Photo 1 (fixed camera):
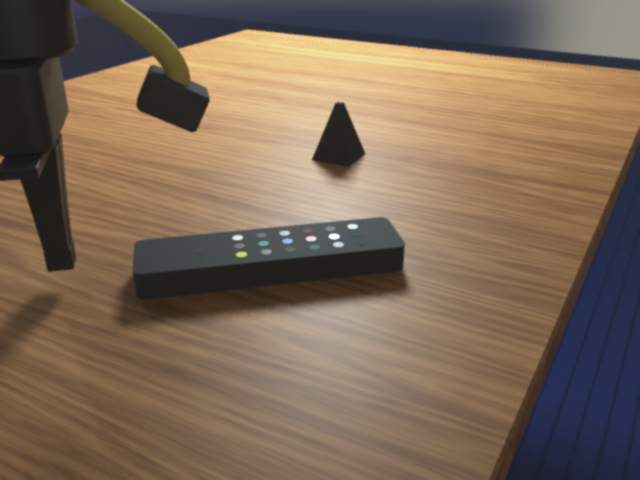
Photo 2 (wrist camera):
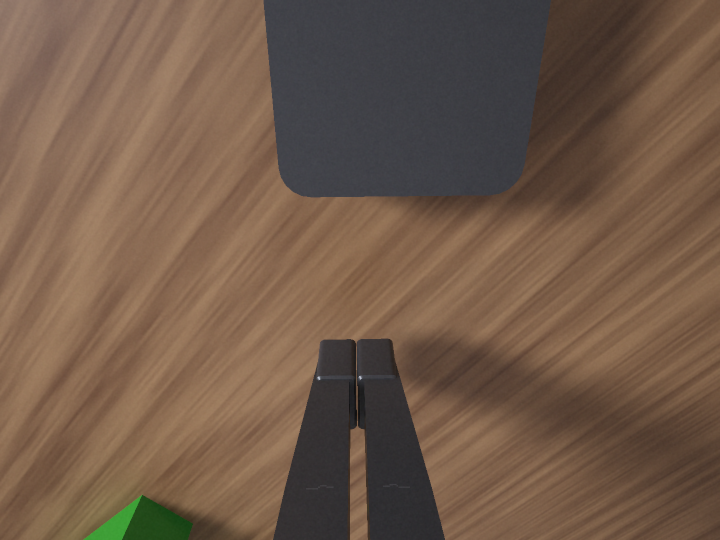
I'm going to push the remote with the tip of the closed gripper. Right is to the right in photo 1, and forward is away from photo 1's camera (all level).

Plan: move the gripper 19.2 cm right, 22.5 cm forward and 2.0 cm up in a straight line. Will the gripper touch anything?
Yes
